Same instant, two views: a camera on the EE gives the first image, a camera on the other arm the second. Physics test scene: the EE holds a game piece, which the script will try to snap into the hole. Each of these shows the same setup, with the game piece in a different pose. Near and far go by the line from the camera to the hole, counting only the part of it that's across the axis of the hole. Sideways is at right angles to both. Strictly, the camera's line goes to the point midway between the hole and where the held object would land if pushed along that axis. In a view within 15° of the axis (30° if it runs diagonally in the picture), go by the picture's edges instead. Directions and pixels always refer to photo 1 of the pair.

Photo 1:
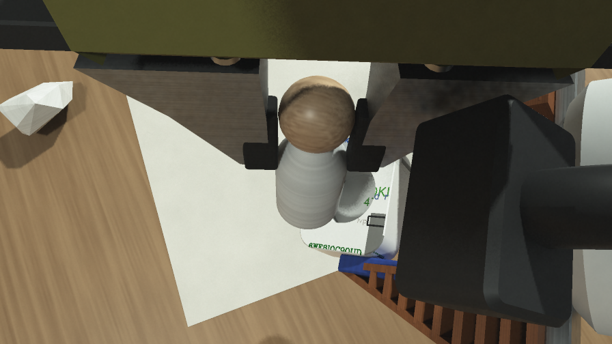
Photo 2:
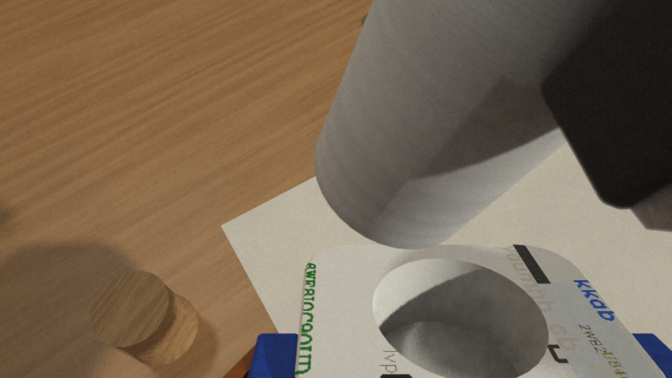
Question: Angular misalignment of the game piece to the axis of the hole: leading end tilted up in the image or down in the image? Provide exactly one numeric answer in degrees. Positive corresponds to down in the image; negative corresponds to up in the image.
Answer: 27
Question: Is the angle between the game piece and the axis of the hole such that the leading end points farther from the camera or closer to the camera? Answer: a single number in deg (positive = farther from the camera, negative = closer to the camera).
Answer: 22
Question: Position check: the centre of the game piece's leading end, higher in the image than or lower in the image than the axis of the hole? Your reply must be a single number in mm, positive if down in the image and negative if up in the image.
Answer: 10.6
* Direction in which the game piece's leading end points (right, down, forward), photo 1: [-0.05, 0.53, 0.85]

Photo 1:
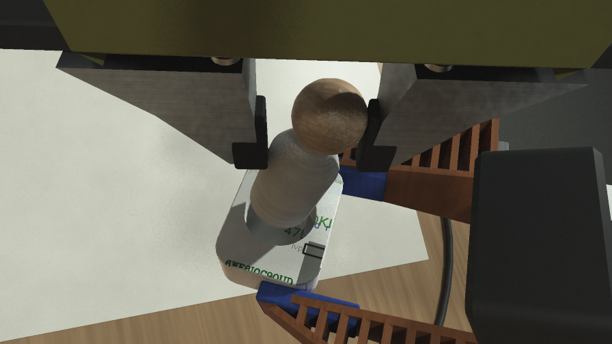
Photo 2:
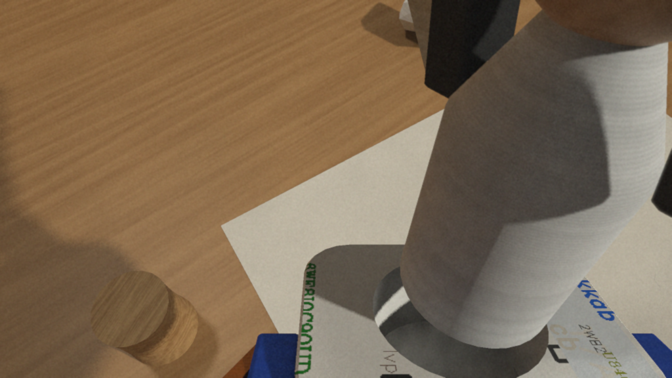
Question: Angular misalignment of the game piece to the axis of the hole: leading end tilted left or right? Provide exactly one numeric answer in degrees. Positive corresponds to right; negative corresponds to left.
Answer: -16
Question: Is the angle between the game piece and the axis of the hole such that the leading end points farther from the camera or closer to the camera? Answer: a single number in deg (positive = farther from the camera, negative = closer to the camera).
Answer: 1
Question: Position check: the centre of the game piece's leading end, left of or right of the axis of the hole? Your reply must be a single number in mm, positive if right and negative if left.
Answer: 0.1
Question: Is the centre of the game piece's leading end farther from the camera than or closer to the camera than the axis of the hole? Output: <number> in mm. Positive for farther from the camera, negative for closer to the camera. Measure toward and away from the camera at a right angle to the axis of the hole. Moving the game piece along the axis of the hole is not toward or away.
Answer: 1.7
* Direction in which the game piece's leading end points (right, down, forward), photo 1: [-0.31, 0.51, 0.80]

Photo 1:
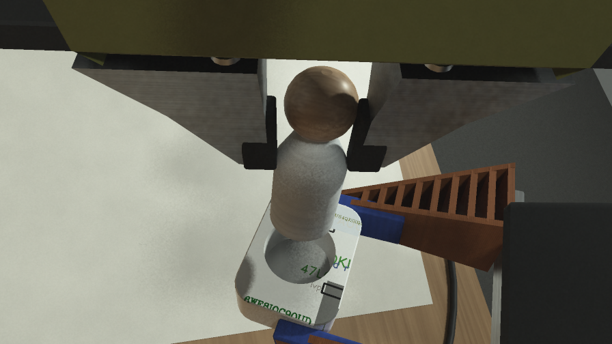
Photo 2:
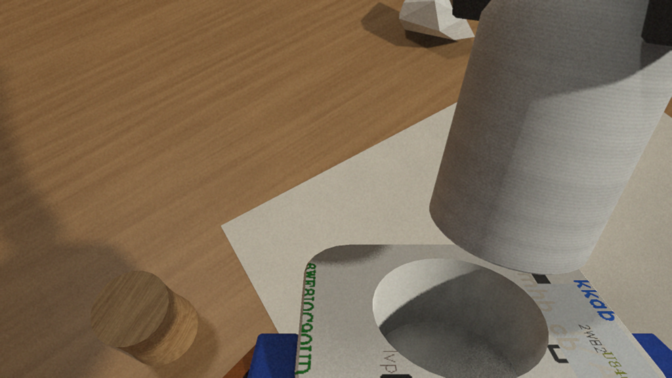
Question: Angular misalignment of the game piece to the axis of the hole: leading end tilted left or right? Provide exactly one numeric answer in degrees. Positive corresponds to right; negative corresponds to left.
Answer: -1
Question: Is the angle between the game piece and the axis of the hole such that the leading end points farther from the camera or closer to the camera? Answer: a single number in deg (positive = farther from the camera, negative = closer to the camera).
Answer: -7
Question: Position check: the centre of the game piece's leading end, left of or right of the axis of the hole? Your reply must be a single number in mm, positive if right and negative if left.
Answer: -1.0
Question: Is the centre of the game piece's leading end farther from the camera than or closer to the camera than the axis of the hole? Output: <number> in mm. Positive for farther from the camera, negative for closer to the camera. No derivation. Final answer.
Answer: 5.7
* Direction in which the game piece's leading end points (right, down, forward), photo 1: [-0.12, 0.69, 0.71]

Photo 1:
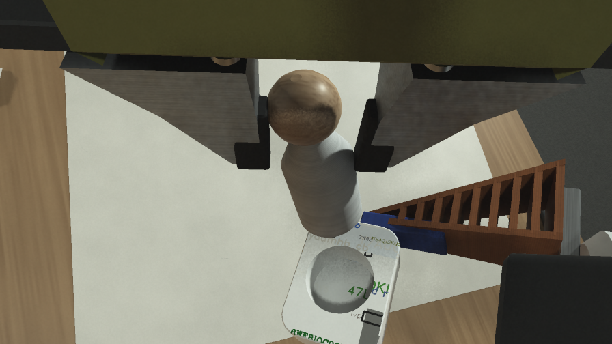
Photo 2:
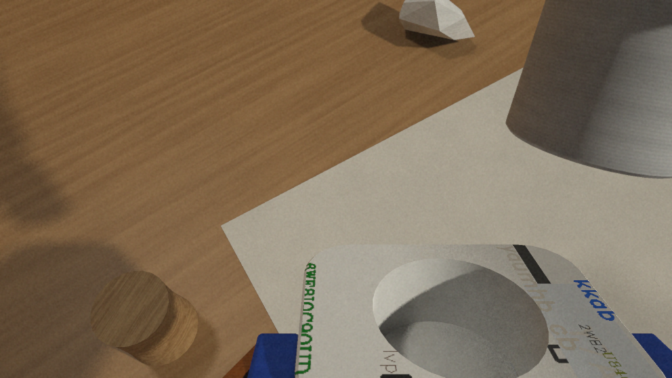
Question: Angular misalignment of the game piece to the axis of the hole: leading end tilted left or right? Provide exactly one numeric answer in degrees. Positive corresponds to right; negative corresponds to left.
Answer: -3
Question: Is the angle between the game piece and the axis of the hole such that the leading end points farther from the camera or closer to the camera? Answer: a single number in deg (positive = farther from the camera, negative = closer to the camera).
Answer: -8
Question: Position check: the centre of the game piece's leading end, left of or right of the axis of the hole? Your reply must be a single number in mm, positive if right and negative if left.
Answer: 5.7
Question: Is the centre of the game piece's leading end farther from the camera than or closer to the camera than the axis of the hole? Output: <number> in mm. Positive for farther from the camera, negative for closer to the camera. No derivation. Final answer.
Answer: 14.3
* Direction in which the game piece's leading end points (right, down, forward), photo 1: [0.19, 0.64, 0.75]

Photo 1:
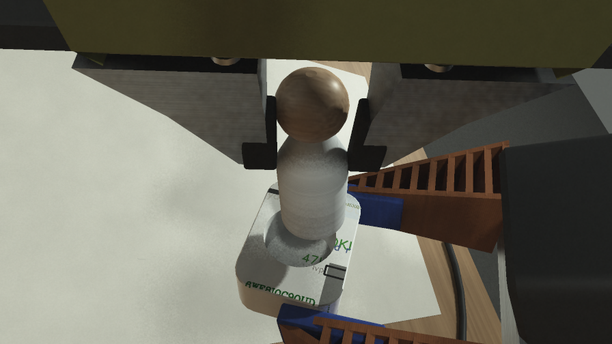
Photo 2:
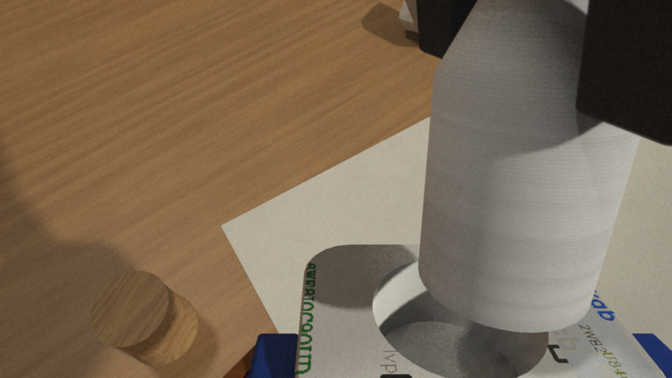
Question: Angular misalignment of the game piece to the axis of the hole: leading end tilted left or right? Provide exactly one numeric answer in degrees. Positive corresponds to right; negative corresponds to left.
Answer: 4
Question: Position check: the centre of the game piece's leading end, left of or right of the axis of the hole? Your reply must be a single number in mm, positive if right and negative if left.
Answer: 4.0
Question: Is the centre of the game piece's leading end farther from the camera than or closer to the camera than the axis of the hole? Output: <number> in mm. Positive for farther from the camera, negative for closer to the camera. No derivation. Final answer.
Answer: 2.9
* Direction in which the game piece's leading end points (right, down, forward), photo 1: [0.02, 0.67, 0.74]
